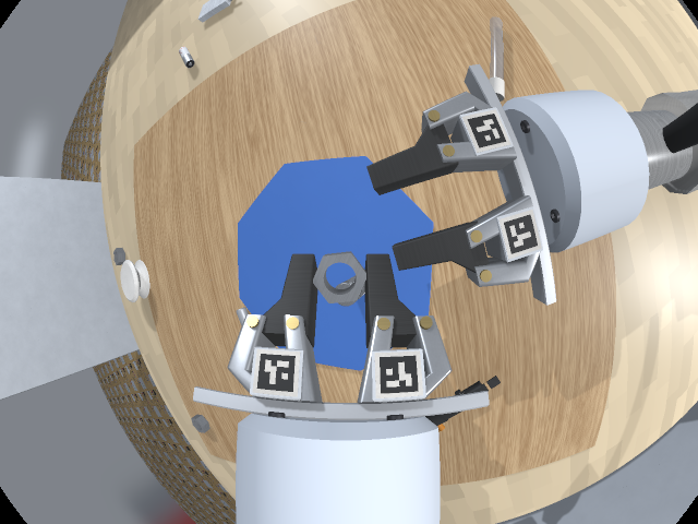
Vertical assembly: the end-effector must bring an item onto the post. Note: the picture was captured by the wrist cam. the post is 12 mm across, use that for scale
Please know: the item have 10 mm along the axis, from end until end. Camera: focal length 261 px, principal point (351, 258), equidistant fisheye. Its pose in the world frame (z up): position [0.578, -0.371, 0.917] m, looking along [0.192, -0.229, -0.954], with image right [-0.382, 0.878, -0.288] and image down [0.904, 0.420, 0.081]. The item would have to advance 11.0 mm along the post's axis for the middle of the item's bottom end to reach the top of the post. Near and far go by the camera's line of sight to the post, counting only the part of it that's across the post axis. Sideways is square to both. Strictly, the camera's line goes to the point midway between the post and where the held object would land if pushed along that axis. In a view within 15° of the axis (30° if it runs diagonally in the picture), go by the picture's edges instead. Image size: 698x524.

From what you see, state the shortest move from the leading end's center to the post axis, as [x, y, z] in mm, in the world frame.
[11.3, 2.9, 0.0]
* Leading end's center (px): (340, 274)

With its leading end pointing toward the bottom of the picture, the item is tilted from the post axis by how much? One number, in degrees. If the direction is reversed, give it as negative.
-8.9

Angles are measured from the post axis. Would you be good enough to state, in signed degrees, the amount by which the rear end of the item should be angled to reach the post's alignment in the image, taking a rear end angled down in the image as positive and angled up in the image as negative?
-8.9°
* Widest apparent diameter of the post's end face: 24 px
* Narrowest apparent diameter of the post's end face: 22 px

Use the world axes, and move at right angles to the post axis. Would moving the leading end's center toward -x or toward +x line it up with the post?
+x
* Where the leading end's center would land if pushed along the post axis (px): (348, 271)

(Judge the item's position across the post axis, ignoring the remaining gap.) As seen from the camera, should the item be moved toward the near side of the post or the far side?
far

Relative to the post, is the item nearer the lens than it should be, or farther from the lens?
Nearer

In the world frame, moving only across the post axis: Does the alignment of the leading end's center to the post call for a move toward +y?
Yes

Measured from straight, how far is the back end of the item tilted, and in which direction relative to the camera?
14.2°, toward the camera

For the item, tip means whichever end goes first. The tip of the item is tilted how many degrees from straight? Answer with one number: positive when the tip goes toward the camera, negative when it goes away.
-14.2°
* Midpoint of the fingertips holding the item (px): (340, 266)
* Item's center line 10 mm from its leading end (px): (339, 278)
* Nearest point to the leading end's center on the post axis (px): (337, 300)

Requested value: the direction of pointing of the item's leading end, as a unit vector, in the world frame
[0.11, -0.27, -0.96]
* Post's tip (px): (344, 295)
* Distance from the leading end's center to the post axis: 12 mm
